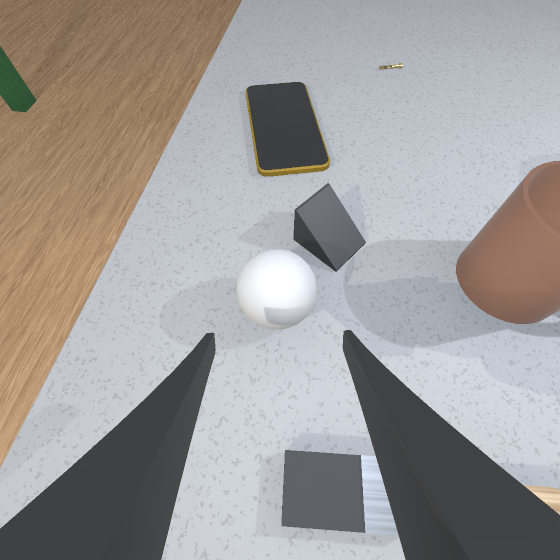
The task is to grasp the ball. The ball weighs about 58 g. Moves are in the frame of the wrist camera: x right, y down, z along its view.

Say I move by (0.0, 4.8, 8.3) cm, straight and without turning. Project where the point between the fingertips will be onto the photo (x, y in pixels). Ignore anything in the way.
(279, 382)

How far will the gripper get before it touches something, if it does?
About 6.6 cm

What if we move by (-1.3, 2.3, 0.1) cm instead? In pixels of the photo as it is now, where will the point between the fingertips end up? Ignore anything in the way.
(254, 383)

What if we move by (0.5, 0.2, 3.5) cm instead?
(286, 333)

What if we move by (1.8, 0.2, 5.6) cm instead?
(305, 328)

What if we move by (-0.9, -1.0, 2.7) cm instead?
(263, 315)

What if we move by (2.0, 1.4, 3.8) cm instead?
(309, 350)

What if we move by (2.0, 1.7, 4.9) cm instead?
(308, 352)

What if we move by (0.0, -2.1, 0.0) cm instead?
(279, 299)
